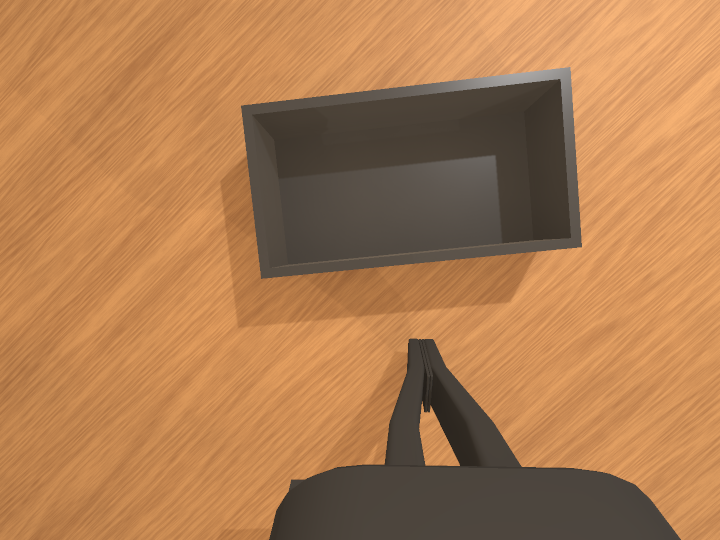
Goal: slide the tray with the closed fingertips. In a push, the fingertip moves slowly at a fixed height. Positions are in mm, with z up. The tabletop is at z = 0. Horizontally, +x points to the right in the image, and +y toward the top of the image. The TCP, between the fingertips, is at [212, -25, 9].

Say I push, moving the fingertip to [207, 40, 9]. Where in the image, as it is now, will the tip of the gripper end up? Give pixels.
[410, 220]

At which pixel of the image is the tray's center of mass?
[405, 186]

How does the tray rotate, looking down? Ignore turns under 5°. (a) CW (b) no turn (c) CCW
b
